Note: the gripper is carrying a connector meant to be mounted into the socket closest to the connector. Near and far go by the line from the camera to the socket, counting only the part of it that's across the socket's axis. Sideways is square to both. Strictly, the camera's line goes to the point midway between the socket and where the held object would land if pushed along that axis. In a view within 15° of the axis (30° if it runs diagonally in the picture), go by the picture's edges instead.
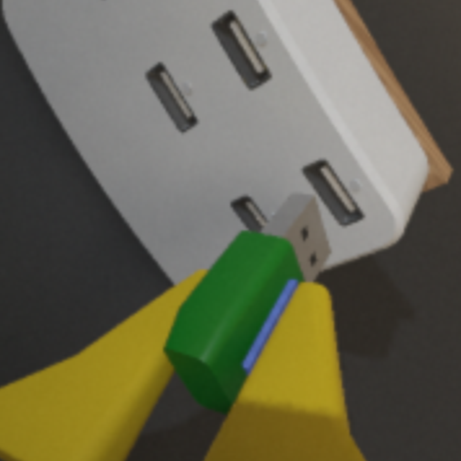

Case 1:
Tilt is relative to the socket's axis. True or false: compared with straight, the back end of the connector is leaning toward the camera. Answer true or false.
false

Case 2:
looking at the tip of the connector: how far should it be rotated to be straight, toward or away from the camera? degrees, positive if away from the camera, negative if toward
+6°

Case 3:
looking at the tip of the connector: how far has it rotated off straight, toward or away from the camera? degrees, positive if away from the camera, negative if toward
-6°

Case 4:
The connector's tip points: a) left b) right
b

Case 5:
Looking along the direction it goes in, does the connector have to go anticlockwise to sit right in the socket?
Yes

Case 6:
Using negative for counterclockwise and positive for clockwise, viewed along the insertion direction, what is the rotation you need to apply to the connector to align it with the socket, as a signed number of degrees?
-25°

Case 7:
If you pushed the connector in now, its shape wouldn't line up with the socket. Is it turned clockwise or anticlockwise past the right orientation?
It's turned clockwise past it.
